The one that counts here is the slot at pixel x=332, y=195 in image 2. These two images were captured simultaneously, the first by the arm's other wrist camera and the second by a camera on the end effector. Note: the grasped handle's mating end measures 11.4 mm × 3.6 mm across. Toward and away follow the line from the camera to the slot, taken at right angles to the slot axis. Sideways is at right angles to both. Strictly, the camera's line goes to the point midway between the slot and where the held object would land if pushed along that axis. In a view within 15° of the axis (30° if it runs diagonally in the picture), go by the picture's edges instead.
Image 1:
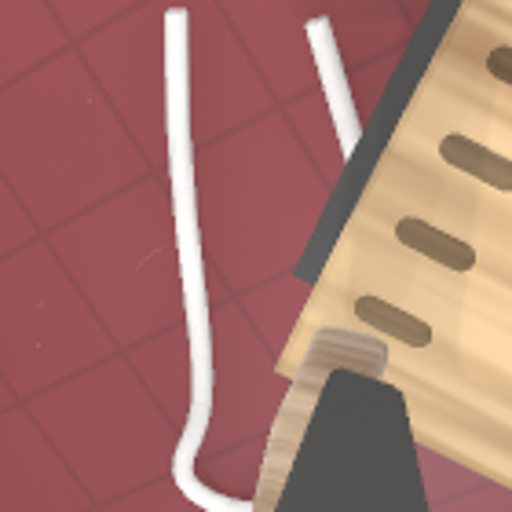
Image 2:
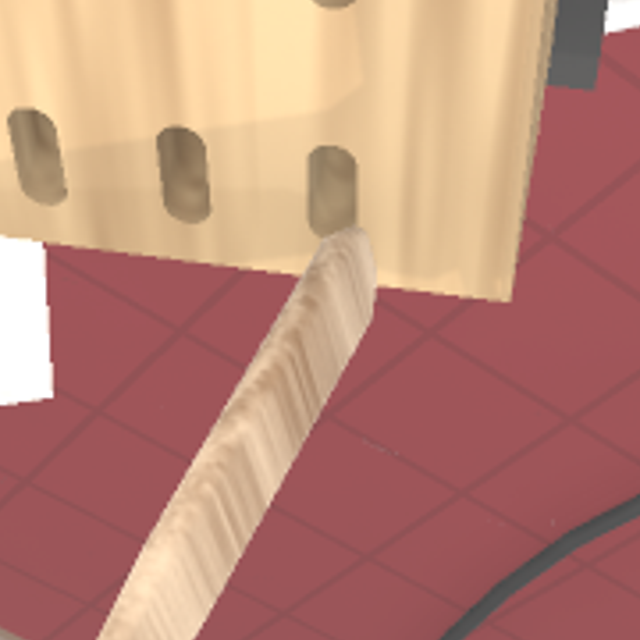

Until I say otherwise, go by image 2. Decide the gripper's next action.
Swing the grasped handle's tail end 14° right, pivoting on its leading end. Twist it 13° clockwise, as seen from its tail end. Shift the grasped handle 4.2 mm left and 3.5 mm to the near side. Then slide it straight in.
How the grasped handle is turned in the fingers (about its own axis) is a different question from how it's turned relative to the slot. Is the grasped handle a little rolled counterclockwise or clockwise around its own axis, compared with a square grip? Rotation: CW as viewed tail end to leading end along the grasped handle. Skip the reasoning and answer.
counterclockwise
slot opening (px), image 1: (393, 321)
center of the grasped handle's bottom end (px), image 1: (354, 337)
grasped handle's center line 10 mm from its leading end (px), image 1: (347, 357)
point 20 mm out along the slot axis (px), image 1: (364, 389)
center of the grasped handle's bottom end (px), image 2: (363, 253)
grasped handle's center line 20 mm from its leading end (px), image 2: (280, 398)
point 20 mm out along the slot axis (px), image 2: (296, 352)
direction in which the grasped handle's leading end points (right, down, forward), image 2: [0.39, -0.80, 0.45]
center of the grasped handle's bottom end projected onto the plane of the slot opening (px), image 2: (368, 229)
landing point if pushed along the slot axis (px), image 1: (359, 327)
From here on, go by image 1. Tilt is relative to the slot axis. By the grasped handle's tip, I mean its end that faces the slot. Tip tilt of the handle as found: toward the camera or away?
As found, the tip is tilted 14° away from the camera.
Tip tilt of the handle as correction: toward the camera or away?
As correction, the tip should be tilted 14° toward the camera.
